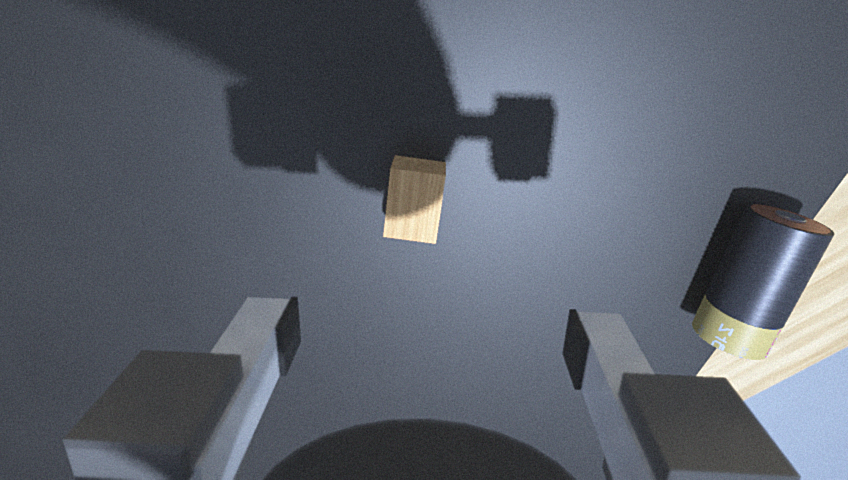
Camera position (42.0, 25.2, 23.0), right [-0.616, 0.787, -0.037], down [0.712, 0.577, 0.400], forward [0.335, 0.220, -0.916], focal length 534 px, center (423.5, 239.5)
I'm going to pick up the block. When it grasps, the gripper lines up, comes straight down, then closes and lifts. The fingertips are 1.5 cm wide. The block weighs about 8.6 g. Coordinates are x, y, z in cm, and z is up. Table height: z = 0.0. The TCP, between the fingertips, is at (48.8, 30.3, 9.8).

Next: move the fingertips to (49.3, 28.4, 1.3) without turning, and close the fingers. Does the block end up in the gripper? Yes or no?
Yes

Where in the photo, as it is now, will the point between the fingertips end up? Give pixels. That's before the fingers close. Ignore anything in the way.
(394, 202)

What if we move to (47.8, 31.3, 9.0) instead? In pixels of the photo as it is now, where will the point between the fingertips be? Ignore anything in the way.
(479, 309)

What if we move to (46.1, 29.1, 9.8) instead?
(459, 238)
